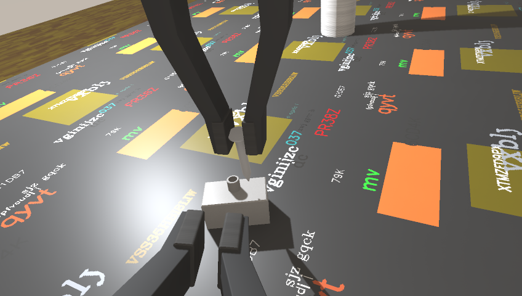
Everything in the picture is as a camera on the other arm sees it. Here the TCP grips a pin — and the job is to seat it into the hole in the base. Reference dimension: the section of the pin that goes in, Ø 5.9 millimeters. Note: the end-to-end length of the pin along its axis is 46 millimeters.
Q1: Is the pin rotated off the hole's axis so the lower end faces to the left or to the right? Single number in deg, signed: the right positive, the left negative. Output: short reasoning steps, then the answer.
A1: Lower end at [248, 180]
30 mm back along its center line: [242, 151]
If it were straight, that would be at [243, 146]
The difference has a component of 2.2 px to the left
At about 1.53 px/mm, that's 2.2 / 1.53 = 1.4 mm
Its rear end leans asin(1.4 / 30) = 3° that way, so its lower end points to the right
Answer: 3

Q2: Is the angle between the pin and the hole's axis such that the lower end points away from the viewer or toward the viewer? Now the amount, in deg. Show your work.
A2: Lower end at [248, 180]
30 mm back along its center line: [242, 151]
If it were straight, that would be at [243, 146]
The difference has a component of 4.6 px toward the viewer
At about 0.86 px/mm, that's 4.6 / 0.86 = 5.3 mm
Its rear end leans asin(5.3 / 30) = 10° that way, so its lower end points away from the viewer
Answer: 10 degrees away

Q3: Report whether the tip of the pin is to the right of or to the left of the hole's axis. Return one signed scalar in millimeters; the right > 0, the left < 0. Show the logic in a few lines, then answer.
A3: Lower end at [248, 180], hole at [232, 179]
Gap along the axis ≈ 0.2 mm
Pushed straight in, it lands at [248, 181]
Its miss has a component of 15.4 px to the right
Scale that way ≈ 1.39 px/mm
Offset = 15.4 / 1.39 = 11.1 mm
Answer: 11.1

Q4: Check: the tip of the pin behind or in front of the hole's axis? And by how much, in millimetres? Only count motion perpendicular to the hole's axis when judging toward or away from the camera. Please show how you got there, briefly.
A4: Lower end at [248, 180], hole at [232, 179]
Gap along the axis ≈ 0.2 mm
Pushed straight in, it lands at [248, 181]
Its miss has a component of 4.9 px toward the viewer
Scale that way ≈ 0.89 px/mm
Offset = 4.9 / 0.89 = 5.5 mm
Answer: 5.5 mm in front

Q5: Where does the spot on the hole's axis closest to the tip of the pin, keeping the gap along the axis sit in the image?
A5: [232, 178]
